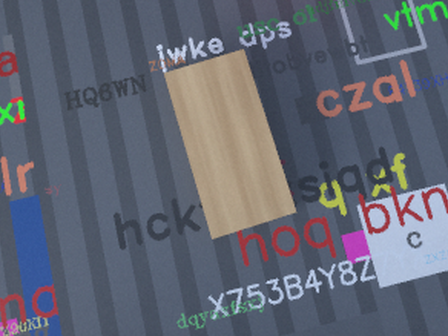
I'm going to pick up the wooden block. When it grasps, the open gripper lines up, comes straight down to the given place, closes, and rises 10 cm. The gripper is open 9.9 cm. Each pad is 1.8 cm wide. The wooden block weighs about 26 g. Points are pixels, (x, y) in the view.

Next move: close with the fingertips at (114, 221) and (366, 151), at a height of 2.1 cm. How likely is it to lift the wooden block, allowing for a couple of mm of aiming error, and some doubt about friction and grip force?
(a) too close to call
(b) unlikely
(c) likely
a
